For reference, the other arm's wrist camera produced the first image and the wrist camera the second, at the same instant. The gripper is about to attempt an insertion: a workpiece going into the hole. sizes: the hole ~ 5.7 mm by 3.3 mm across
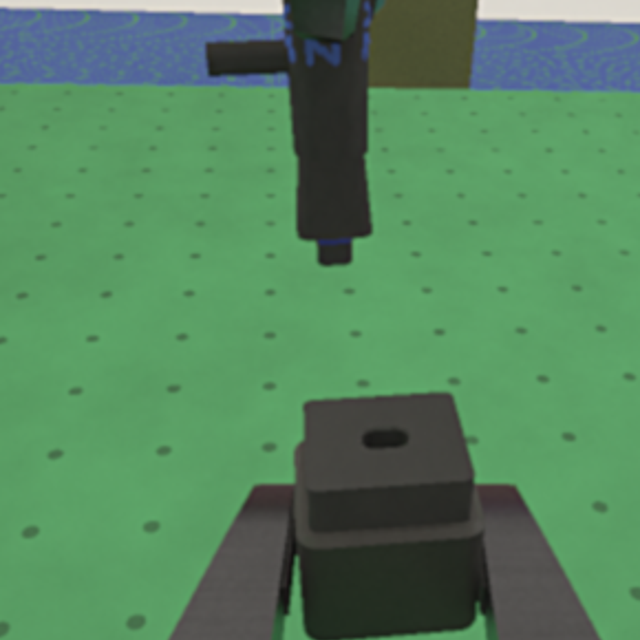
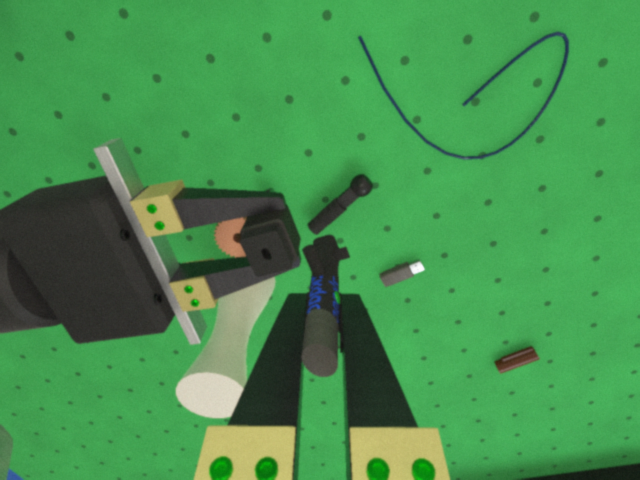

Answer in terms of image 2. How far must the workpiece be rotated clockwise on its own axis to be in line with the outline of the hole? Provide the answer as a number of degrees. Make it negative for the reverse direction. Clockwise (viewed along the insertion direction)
1.8
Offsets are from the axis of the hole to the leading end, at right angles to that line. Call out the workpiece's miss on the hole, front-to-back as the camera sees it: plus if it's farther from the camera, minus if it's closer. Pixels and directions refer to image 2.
-16.9 mm
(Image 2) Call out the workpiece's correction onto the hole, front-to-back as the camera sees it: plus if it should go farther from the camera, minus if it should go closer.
+16.9 mm
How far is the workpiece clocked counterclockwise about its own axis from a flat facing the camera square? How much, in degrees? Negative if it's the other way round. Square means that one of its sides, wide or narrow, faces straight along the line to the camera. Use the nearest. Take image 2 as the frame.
22.3
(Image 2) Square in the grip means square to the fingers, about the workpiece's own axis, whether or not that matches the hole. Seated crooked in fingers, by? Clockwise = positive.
-19.9°
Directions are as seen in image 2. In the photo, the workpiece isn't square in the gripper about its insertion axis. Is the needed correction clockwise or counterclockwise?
Clockwise
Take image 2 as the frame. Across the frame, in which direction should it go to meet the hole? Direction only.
left
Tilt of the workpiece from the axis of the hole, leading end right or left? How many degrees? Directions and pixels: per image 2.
0.0°
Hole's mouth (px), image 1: (384, 437)
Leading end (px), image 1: (335, 261)
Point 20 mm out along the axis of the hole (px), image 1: (384, 287)
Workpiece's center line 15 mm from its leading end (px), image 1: (331, 157)
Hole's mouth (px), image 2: (266, 254)
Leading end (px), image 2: (327, 240)
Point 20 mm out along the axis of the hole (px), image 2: (256, 284)
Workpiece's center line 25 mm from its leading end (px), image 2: (324, 280)
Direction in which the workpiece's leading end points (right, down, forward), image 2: [0.04, -0.48, 0.88]
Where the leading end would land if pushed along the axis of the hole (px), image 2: (328, 229)
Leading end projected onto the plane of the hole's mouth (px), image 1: (337, 315)
